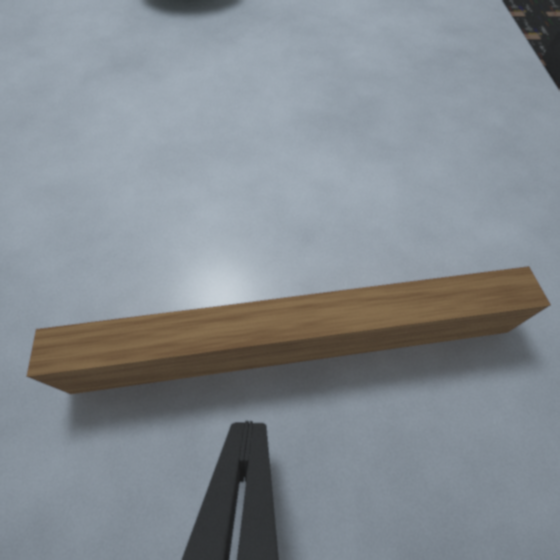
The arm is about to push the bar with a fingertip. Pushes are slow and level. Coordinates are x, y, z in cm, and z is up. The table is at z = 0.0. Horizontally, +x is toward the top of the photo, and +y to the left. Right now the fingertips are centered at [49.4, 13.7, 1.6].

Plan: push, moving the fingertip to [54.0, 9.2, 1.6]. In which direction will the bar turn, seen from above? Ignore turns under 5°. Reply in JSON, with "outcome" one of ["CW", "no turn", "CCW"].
{"outcome": "CCW"}
